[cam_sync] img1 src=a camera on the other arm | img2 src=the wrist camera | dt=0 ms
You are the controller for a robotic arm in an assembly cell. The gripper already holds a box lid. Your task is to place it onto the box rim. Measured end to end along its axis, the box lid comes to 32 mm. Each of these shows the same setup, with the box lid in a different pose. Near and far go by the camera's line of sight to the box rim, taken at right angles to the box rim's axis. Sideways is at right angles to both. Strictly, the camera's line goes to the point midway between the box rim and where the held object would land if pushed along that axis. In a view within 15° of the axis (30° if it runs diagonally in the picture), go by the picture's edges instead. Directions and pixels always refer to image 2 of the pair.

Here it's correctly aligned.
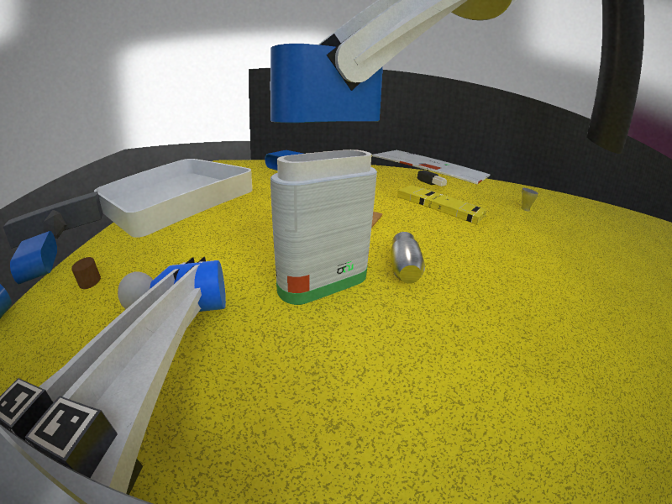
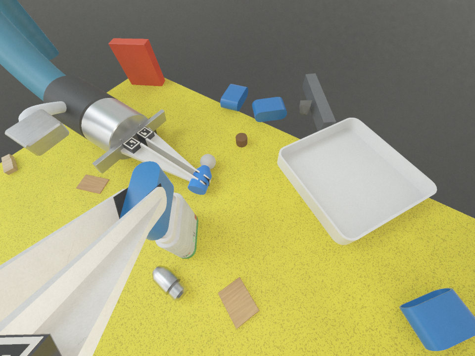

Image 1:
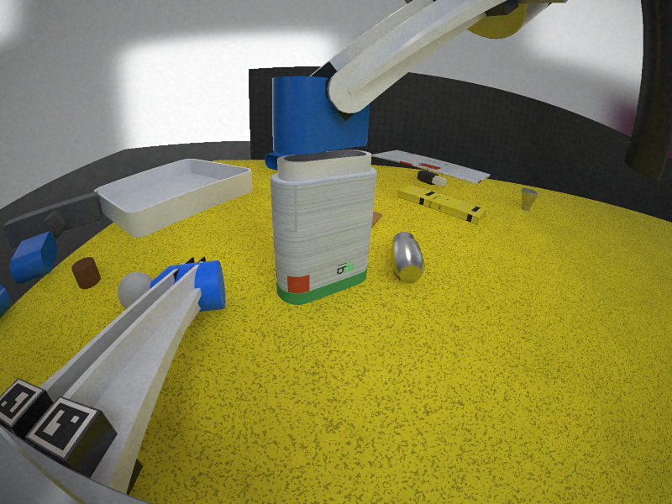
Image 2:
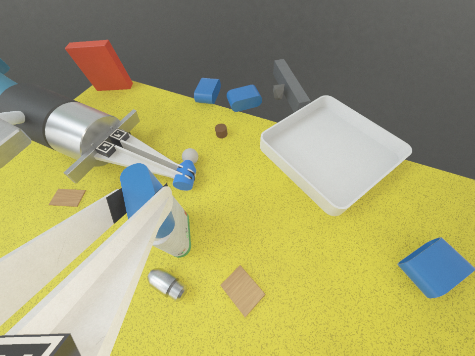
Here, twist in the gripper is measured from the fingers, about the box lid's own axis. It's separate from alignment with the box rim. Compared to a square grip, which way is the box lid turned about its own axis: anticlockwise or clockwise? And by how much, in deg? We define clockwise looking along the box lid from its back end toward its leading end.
24.2° anticlockwise
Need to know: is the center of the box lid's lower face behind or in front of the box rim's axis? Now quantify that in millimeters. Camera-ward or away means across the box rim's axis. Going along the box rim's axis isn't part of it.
2.9 mm in front
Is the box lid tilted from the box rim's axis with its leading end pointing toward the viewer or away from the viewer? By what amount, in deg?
0.4° away
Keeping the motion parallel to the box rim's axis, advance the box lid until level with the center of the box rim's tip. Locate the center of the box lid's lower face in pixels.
[158, 210]
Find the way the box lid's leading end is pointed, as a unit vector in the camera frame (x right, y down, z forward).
[0.06, 0.50, 0.86]

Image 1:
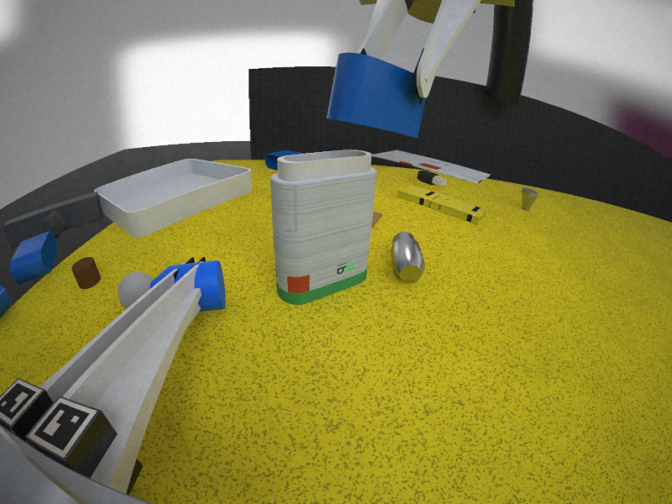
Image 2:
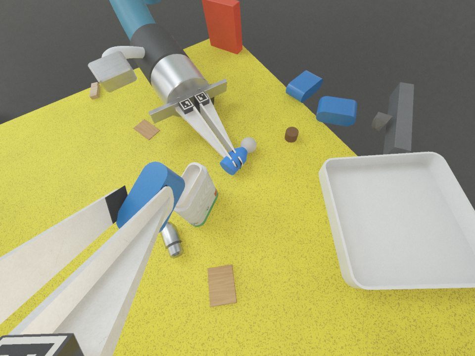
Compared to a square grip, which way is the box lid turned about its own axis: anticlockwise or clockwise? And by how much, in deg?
26.5° clockwise
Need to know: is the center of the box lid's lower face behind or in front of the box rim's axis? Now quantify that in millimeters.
8.8 mm in front
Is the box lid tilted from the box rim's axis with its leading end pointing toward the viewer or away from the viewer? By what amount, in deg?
3.4° away
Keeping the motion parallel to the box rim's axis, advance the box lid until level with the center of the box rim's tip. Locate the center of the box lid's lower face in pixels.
[170, 207]
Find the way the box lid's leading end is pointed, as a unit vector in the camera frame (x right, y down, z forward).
[0.15, 0.30, 0.94]

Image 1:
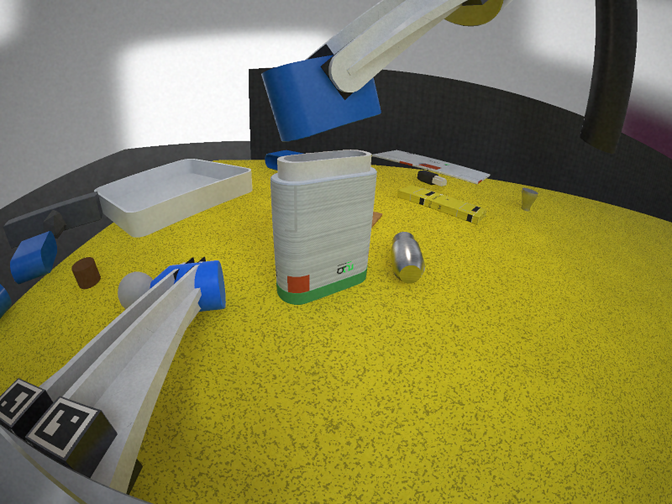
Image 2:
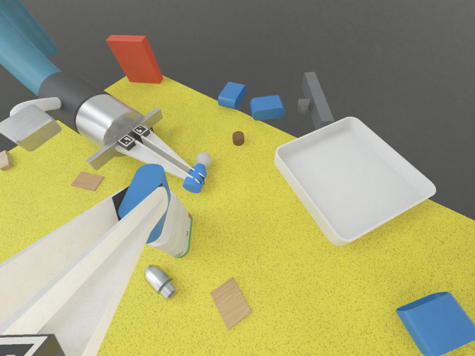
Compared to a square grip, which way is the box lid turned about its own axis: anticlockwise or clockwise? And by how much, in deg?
0.9° anticlockwise
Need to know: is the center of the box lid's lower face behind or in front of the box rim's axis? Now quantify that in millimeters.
6.1 mm in front
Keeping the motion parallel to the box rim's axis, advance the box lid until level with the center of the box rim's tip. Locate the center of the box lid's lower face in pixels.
[160, 219]
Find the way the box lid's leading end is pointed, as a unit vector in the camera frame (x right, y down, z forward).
[-0.07, 0.70, 0.72]

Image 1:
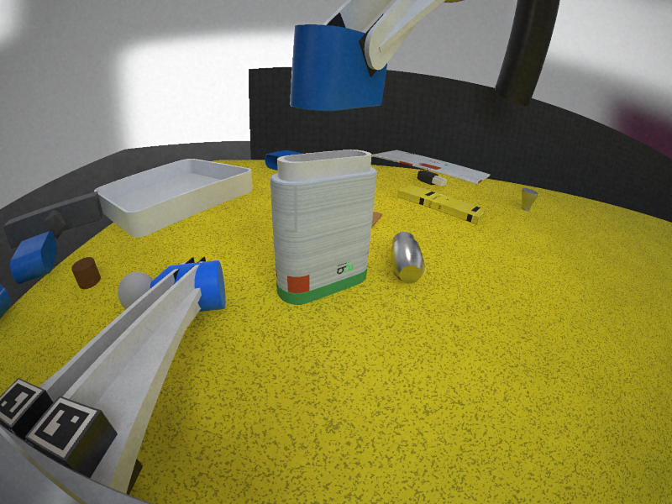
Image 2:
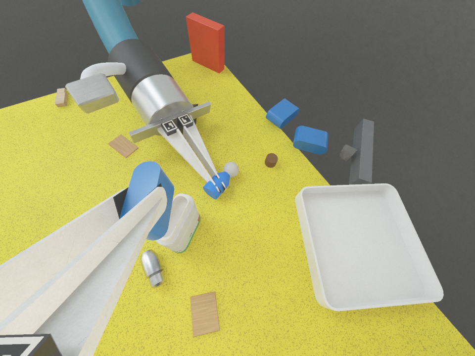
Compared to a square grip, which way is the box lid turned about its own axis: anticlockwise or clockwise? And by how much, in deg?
0.6° clockwise
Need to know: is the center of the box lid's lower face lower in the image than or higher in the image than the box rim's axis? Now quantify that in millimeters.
1.0 mm lower
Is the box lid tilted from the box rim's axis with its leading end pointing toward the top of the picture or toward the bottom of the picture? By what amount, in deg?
3.5° down
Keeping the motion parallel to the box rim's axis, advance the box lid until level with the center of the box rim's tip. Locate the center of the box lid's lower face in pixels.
[166, 216]
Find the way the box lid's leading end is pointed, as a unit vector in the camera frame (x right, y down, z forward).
[0.06, 0.50, 0.86]
